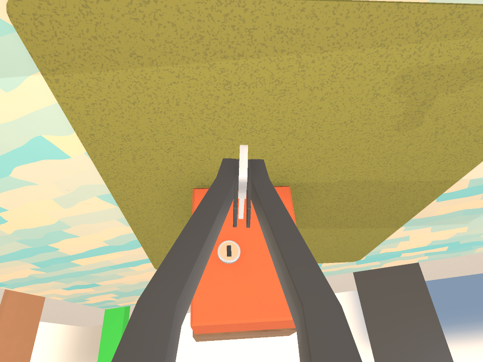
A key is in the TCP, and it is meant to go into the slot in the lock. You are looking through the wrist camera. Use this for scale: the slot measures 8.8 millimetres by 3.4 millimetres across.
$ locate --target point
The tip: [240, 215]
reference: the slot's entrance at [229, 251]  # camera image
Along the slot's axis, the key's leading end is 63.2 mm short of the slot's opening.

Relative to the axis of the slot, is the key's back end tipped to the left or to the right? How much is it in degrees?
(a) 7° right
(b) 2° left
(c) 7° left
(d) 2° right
b
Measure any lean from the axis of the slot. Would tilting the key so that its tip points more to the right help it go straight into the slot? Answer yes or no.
no
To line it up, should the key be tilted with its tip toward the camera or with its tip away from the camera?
Tilt it 2° with its tip away from the camera.
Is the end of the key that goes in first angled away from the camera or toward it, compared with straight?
toward
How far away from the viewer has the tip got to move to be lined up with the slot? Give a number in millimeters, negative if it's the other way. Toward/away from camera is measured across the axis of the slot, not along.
-0.9
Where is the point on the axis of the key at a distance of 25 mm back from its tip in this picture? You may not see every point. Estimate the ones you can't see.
[241, 192]
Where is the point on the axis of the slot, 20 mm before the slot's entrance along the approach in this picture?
[229, 241]
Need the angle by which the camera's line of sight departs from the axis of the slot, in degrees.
19
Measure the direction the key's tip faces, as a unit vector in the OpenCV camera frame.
[-0.02, 0.55, 0.83]
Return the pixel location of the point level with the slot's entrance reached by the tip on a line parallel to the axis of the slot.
[236, 250]
